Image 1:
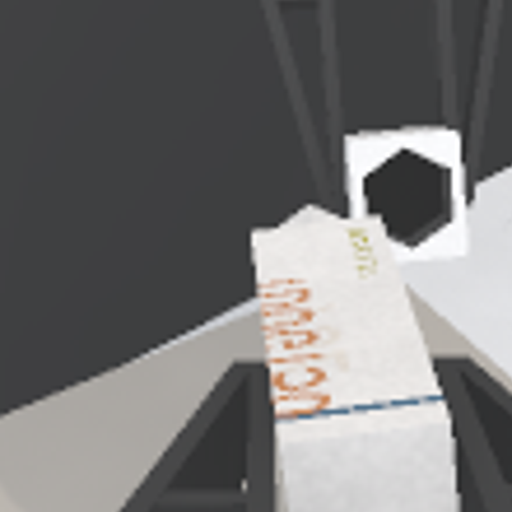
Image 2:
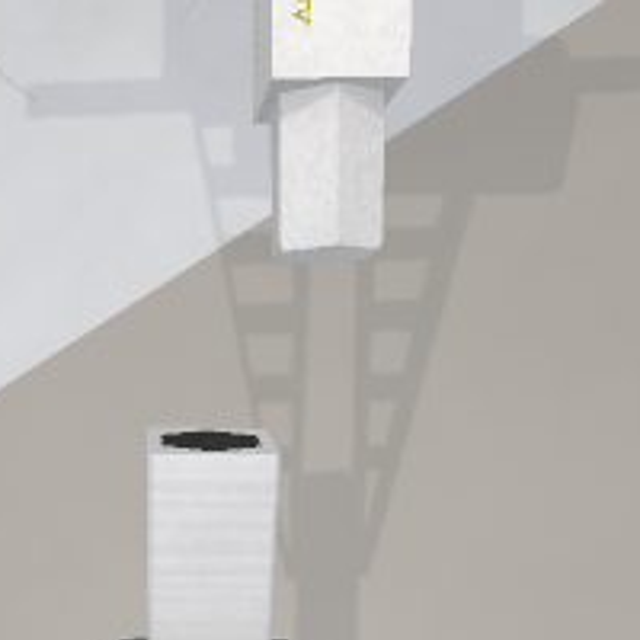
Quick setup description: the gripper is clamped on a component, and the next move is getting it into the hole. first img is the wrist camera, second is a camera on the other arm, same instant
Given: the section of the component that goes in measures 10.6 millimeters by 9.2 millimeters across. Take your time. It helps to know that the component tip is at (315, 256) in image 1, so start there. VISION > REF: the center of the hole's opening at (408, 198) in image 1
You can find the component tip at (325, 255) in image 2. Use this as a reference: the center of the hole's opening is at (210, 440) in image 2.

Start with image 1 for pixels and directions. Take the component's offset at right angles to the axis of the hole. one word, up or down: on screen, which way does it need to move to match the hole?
up

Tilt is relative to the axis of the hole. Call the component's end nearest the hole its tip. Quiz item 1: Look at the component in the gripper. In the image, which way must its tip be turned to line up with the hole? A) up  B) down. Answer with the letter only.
B

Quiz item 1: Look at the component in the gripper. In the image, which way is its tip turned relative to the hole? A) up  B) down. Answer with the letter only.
A

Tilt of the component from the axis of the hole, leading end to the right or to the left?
Left

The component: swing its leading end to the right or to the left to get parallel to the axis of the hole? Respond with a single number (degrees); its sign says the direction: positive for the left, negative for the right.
-3

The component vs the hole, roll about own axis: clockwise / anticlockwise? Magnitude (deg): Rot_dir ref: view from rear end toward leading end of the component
Anticlockwise, 1°
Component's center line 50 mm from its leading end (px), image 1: (360, 457)
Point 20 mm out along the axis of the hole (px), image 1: (421, 210)
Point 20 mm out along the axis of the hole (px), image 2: (216, 204)
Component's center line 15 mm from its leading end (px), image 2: (326, 69)
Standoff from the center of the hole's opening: 16.1 mm
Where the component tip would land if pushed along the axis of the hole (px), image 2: (313, 434)
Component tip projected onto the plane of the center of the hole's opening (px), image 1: (314, 242)

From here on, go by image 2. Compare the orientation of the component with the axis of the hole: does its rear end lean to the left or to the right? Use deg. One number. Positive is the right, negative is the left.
-4

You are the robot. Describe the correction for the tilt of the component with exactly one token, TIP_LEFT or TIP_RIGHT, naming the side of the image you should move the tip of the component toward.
TIP_LEFT
